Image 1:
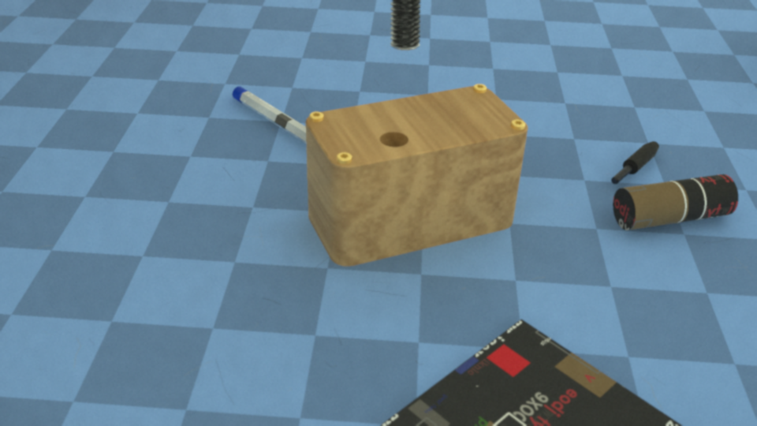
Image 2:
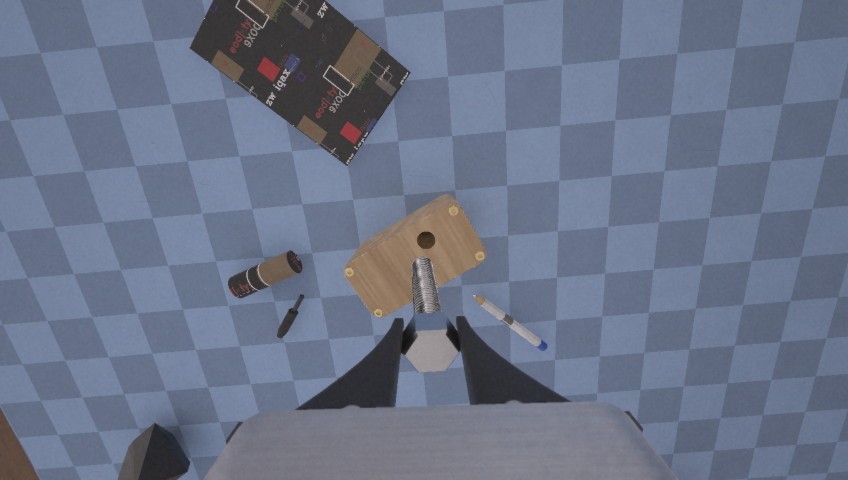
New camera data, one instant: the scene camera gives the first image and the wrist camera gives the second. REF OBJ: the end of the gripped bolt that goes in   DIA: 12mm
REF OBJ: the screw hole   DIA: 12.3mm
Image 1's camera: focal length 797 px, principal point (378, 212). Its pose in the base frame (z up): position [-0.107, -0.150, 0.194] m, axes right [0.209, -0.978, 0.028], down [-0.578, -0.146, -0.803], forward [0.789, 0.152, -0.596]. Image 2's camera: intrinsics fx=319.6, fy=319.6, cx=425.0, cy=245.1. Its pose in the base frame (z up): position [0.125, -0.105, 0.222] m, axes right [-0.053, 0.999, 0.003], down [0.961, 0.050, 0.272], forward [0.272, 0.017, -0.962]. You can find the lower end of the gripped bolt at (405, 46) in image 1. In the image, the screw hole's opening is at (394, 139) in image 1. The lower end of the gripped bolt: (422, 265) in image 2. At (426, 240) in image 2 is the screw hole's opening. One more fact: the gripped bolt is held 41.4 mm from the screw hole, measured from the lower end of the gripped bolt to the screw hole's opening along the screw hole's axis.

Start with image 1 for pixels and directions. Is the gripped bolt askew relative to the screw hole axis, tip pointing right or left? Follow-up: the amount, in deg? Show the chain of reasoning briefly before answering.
Tip at (405, 46)
10 mm back along its center line: (405, 21)
If it were straight, that would be at (406, 22)
The difference has a component of 1.1 px left
At about 2.57 px/mm, that's 1.1 / 2.57 = 0.4 mm
Its back end leans asin(0.4 / 10) = 2° that way, so its tip points right
So: Right, 2°
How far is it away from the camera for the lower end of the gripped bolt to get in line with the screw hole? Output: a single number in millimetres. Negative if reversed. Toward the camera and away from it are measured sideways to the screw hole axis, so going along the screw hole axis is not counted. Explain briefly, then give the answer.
Image 1: tip at (405, 46), screw hole at (394, 139)
Image 2: tip at (422, 265), screw hole at (426, 240)
Let g be the gap along the axis, d the offset away from image 1's camera, and s the offset to the right in image 1
s ≈ 2.7 mm
In image 1 it looks 36.9 mm out along the axis: 0.85 g + 0.52 d = 36.9
In image 2 it looks 13.8 mm out along the axis: 0.26 g + 0.96 d + 0.09 s = 13.8
Solving: g = 41.7 mm, d = 2.8 mm
So: -2.8
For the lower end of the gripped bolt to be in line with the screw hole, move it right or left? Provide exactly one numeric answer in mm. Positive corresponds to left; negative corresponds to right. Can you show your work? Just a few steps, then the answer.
Tip at (405, 46), screw hole at (394, 139)
Gap along the axis ≈ 41.4 mm
Pushed straight in, it lands at (400, 136)
Its miss has a component of 6.4 px right
Scale that way ≈ 2.35 px/mm
Offset = 6.4 / 2.35 = 2.7 mm
So: 2.7
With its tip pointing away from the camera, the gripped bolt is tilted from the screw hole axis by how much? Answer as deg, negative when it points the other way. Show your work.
If it were straight, the gripped bolt would be seen about 65° from end-on
It's seen about 74° from end-on
Its back end leans 74 - 65 = 9° away from the camera, so its tip points towards the camera
So: -9
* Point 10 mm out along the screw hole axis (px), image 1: (395, 118)
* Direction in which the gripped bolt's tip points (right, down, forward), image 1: [0.01, 0.88, 0.47]
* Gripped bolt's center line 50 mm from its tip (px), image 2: (428, 324)
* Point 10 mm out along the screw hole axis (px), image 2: (426, 244)
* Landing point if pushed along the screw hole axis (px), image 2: (422, 245)
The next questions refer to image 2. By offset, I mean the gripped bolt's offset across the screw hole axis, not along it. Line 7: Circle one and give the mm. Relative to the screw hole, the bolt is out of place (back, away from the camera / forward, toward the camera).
Back, away from the camera, 3.3 mm
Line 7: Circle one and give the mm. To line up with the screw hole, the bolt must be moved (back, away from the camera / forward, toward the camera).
Forward, toward the camera, 3.3 mm
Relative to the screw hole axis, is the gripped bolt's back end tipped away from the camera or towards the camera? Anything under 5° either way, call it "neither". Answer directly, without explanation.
Away
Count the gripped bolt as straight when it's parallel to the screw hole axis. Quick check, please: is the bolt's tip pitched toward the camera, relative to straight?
Yes
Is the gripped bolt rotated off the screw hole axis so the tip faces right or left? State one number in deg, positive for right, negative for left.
-3
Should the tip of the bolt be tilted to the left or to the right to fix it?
The tip should be tilted to the right.
